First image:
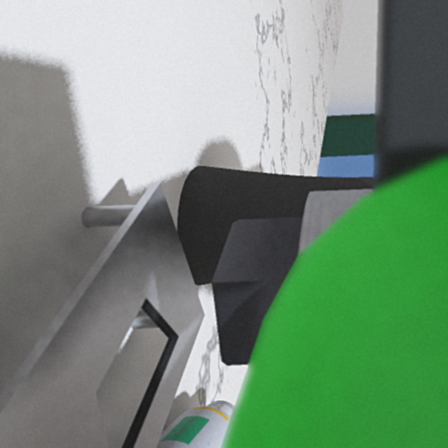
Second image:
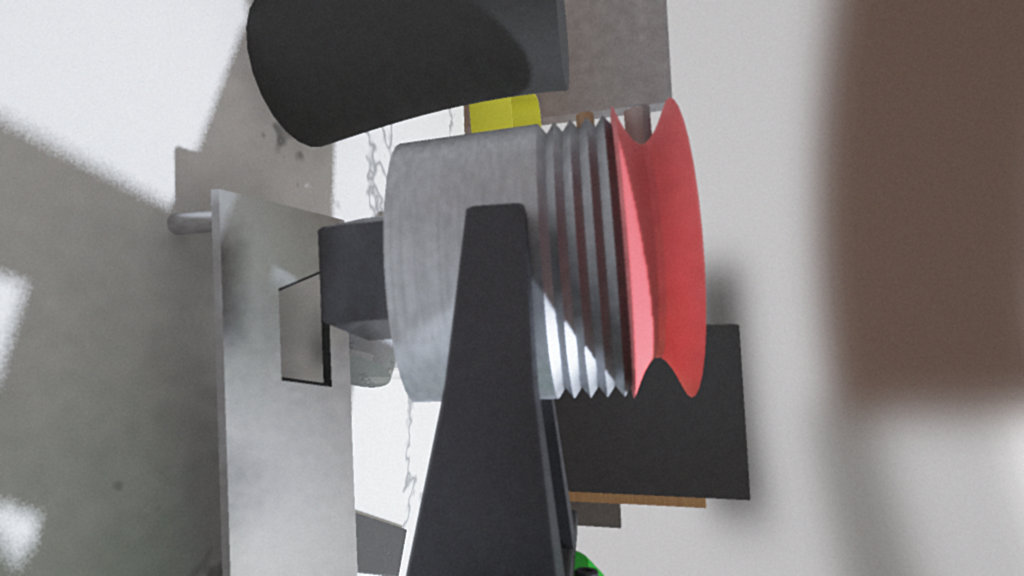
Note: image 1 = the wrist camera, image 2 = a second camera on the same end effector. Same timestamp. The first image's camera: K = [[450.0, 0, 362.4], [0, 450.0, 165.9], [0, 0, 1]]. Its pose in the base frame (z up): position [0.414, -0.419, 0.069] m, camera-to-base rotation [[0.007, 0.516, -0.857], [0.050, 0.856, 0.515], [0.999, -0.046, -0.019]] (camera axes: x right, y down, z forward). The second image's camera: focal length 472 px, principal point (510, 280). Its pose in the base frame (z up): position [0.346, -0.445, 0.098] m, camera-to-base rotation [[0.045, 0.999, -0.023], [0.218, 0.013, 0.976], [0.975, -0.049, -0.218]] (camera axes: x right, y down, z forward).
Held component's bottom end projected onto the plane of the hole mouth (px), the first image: (145, 283)
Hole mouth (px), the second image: (306, 330)
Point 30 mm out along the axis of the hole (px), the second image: (411, 327)
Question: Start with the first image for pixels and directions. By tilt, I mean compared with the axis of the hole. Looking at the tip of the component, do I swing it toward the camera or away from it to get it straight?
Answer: Away
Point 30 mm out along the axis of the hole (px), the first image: (278, 366)
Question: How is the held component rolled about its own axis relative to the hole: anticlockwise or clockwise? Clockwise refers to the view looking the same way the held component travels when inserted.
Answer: Clockwise
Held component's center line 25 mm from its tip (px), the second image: (444, 268)
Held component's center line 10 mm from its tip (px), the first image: (274, 277)
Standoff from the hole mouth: 19.0 mm
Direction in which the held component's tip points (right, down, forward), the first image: [-1.00, 0.04, -0.02]
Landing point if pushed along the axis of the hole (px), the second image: (270, 281)
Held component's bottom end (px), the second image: (341, 277)
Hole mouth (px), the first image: (139, 371)
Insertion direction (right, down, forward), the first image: [-1.00, 0.05, 0.02]
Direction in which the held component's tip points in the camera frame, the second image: [-0.98, 0.08, 0.19]
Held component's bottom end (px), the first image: (229, 279)
